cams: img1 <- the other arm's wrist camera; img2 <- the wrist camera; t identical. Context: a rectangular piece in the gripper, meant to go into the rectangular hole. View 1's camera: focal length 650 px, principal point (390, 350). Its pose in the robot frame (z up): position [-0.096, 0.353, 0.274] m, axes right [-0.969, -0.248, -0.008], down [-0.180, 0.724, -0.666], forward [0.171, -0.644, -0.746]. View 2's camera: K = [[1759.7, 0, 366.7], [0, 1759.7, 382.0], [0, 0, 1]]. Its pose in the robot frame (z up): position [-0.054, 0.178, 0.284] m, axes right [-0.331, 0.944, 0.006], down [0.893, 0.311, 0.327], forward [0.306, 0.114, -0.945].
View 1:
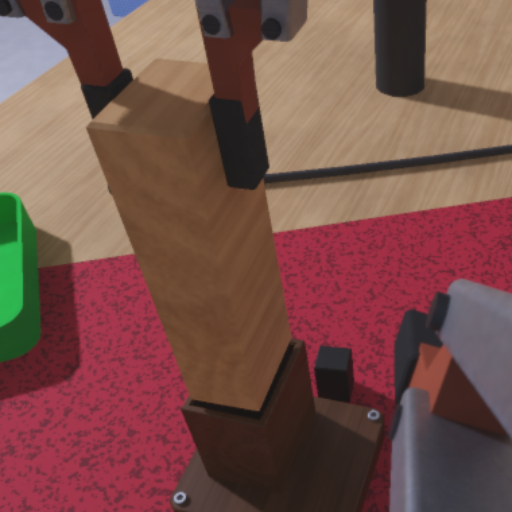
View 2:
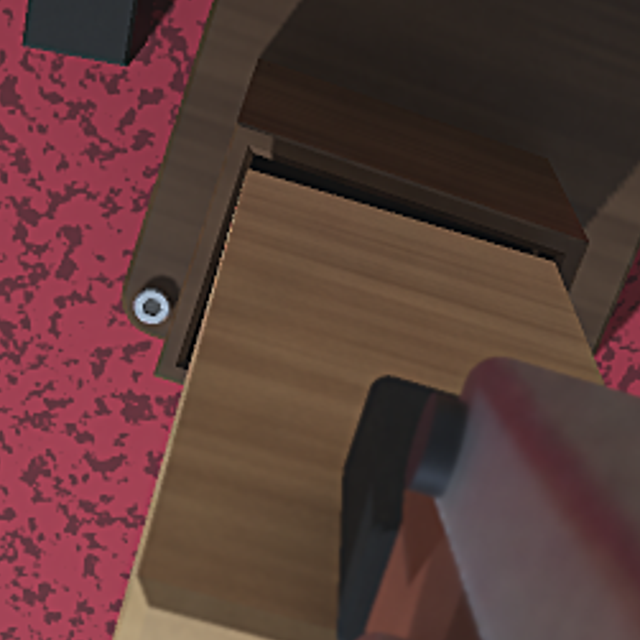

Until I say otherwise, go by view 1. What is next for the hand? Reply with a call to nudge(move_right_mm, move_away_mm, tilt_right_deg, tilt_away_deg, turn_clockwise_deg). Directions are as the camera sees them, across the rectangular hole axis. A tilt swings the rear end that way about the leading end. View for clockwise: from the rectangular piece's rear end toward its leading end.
nudge(0.1, -0.1, 0, 0, 2)
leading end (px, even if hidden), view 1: (243, 368)
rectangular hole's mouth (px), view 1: (245, 372)
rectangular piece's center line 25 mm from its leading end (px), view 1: (232, 326)
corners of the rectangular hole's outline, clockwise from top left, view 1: (232, 332), (294, 344), (259, 418), (191, 404)
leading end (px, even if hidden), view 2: (368, 317)
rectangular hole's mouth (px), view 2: (368, 310)
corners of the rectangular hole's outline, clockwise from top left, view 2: (253, 155), (556, 258), (477, 457), (184, 361)
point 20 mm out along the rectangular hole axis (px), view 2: (369, 359)
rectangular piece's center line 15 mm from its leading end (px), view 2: (369, 354)
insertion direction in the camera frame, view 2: [-0.01, -0.33, 0.95]
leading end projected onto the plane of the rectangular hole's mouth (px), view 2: (368, 311)
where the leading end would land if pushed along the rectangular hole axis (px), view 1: (244, 372)
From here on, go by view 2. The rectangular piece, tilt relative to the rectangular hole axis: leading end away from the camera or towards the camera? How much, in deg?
0°
